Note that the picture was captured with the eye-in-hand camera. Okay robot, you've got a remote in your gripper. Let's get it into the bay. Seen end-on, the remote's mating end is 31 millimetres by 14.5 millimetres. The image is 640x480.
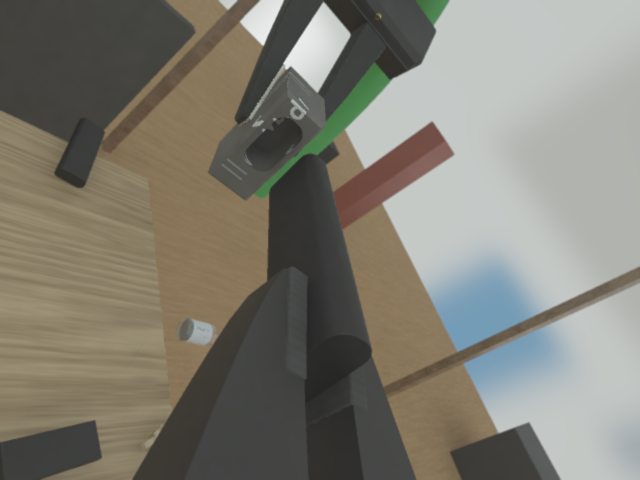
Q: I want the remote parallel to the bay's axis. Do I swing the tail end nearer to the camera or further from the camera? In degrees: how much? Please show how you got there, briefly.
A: If it were straight, the remote would be seen about 32° from end-on
It's seen about 27° from end-on
Its tail end leans 32 - 27 = 5° nearer to the camera, so its leading end points further from the camera
Answer: 5 degrees further
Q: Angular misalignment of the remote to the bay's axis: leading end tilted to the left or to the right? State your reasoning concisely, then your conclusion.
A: Leading end at (297, 181)
50 mm back along its center line: (303, 243)
If it were straight, that would be at (294, 252)
The difference has a component of 8.4 px to the right
At about 2.71 px/mm, that's 8.4 / 2.71 = 3.1 mm
Its tail end leans asin(3.1 / 50) = 4° that way, so its leading end points to the left
Answer: left
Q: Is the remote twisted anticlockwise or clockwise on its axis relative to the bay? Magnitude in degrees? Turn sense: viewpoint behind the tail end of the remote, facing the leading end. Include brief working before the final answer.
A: Across its leading end, its midline runs from (275, 202) to (321, 158)
Matched to the bay, that would run from (275, 202) to (321, 158)
So it's rolled about 0°
Answer: 0 degrees
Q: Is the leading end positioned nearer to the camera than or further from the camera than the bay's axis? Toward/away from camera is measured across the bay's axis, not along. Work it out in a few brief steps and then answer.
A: Leading end at (297, 181), bay at (273, 145)
Gap along the axis ≈ 13.3 mm
Pushed straight in, it lands at (298, 167)
Its miss has a component of 18.1 px further from the camera
Scale that way ≈ 1.85 px/mm
Offset = 18.1 / 1.85 = 9.8 mm
Answer: further
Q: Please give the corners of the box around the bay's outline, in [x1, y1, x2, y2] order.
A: [244, 117, 302, 171]
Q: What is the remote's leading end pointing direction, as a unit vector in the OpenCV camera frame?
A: [-0.09, -0.57, 0.81]
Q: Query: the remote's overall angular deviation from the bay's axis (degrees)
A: 6
